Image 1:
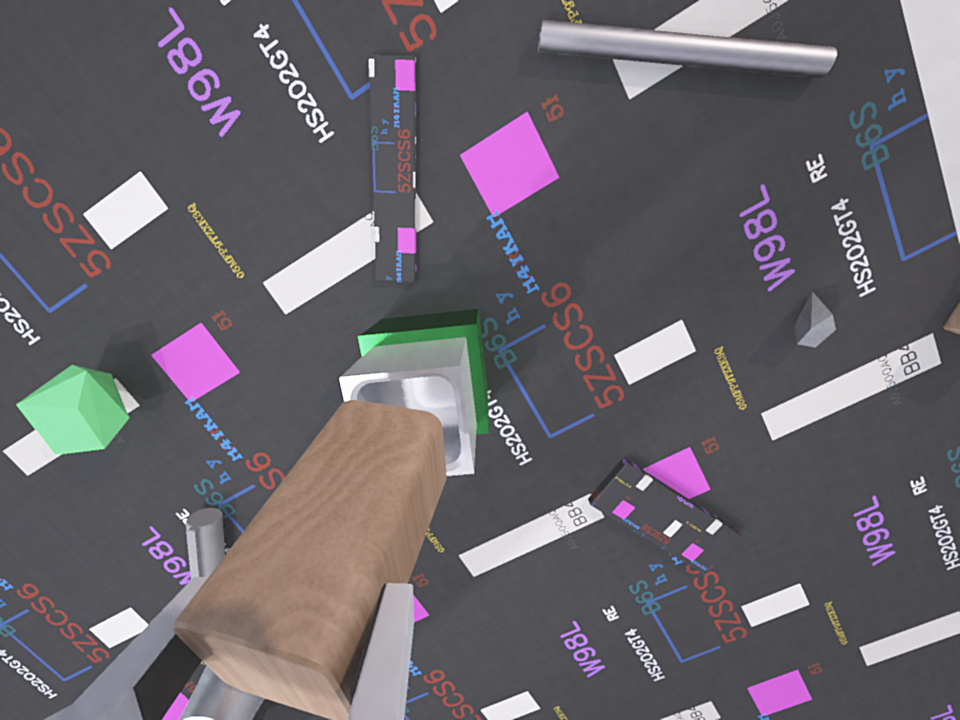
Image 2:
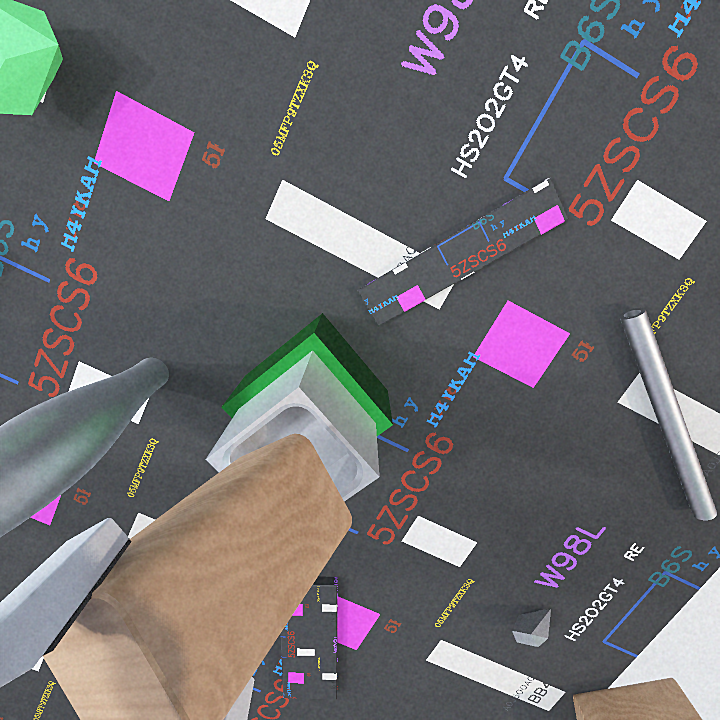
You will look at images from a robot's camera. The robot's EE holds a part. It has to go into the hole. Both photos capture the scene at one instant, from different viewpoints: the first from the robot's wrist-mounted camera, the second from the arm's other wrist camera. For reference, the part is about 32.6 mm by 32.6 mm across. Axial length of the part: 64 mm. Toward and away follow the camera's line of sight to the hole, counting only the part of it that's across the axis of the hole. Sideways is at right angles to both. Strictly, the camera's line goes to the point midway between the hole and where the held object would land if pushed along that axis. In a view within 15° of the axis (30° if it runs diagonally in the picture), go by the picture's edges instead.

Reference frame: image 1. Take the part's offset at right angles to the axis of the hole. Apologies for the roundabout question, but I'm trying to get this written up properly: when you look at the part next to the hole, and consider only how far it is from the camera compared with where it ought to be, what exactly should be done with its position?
Move it farther from the camera

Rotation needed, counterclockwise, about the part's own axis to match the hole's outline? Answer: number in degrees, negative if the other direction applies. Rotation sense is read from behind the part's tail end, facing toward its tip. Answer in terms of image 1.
8

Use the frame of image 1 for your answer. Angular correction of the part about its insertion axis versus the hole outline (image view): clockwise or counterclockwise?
counterclockwise

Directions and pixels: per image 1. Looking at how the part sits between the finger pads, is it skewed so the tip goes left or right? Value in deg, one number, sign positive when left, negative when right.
-12

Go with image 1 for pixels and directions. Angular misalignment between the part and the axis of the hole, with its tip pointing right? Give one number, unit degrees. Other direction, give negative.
4

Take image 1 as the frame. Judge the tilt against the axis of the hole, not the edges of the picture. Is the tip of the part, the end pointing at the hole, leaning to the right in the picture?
Yes

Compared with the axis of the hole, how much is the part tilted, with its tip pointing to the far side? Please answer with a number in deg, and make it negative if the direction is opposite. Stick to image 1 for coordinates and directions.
-22

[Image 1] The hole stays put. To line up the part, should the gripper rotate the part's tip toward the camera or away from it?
Rotate the tip 22° away from the camera.

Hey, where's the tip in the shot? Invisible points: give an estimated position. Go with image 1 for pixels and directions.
x=396, y=442

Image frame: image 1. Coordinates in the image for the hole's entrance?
x=409, y=427

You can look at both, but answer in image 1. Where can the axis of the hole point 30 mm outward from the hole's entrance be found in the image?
x=390, y=473

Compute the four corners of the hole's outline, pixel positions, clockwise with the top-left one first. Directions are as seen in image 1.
x=351, y=386, x=451, y=376, x=463, y=465, x=370, y=474

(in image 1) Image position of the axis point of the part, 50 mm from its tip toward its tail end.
x=307, y=605

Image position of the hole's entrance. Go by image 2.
x=292, y=468

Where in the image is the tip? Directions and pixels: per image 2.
x=291, y=492

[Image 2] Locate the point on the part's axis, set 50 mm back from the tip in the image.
x=164, y=622

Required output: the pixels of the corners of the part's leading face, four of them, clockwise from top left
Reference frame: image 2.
x=232, y=462, x=304, y=430, x=356, y=524, x=279, y=546

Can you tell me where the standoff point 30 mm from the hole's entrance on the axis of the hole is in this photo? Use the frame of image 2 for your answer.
x=276, y=526

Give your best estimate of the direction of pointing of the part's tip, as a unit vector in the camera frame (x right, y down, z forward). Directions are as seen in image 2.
[0.39, -0.25, 0.89]

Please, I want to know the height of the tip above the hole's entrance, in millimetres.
17 mm

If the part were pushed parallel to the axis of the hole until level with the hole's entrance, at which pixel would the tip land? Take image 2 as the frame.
x=299, y=462

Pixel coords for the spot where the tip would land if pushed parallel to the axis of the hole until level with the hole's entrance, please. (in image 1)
x=406, y=419
